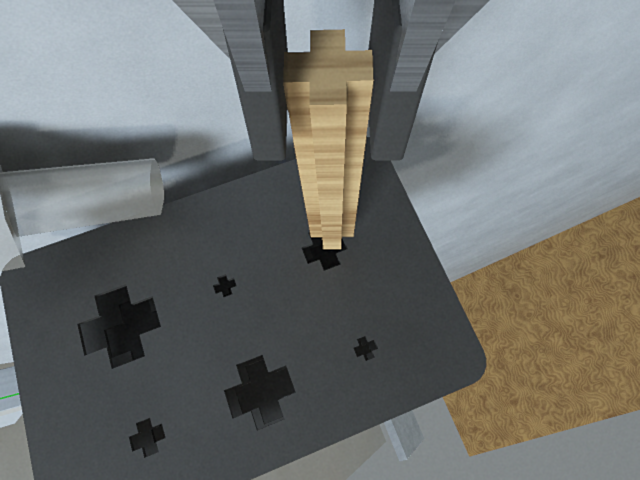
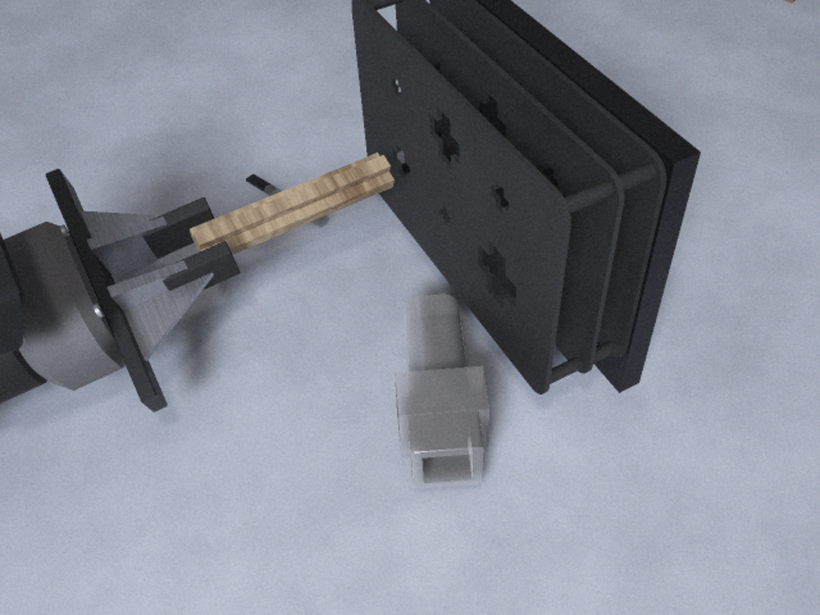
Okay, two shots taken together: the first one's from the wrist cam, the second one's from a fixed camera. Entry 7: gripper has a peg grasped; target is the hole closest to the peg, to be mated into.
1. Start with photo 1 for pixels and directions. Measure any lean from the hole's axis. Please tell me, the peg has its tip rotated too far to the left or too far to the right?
Too far to the right.
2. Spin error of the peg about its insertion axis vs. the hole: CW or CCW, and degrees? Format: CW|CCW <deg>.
CW 21
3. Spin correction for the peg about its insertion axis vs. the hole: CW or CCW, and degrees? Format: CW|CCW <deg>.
CCW 21
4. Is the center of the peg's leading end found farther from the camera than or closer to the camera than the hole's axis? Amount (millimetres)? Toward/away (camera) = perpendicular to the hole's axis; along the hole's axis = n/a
farther, 6 mm
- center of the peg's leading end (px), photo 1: [332, 228]
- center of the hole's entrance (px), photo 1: [324, 248]
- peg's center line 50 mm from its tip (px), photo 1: [330, 161]
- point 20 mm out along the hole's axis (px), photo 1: [325, 229]
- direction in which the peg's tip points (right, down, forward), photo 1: [0.03, 0.29, 0.96]
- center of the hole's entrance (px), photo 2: [401, 163]
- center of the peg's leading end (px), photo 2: [385, 169]
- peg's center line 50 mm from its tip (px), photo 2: [276, 215]
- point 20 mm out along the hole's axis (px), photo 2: [357, 179]
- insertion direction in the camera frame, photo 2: [0.88, -0.38, 0.28]
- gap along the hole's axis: 6 mm
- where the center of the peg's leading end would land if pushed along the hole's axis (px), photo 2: [397, 165]
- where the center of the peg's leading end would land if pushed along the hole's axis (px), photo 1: [331, 233]
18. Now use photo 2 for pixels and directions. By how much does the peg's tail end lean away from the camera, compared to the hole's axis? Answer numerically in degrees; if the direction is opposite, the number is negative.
-2
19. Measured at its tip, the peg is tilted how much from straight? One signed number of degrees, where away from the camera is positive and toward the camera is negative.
+2°
